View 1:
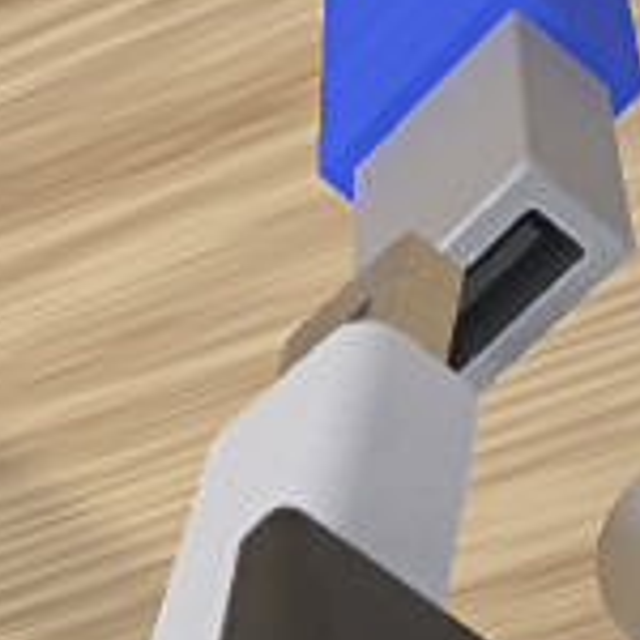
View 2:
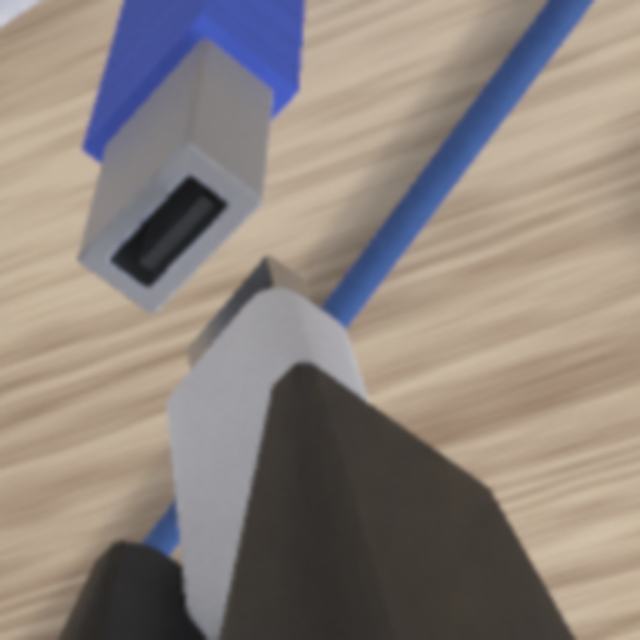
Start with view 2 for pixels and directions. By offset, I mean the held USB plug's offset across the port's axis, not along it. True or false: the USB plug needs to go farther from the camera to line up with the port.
False

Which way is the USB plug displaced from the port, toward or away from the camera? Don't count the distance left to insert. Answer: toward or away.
away

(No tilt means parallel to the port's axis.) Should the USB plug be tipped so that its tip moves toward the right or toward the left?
Its tip should move toward the right.

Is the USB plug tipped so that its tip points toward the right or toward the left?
Its tip points toward the left.

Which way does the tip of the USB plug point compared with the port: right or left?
Left

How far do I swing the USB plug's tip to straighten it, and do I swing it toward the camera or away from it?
8°, toward the camera

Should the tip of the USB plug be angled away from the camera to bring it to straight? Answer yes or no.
no

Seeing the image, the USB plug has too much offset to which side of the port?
The right

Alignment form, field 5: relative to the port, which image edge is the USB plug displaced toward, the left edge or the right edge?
Right edge
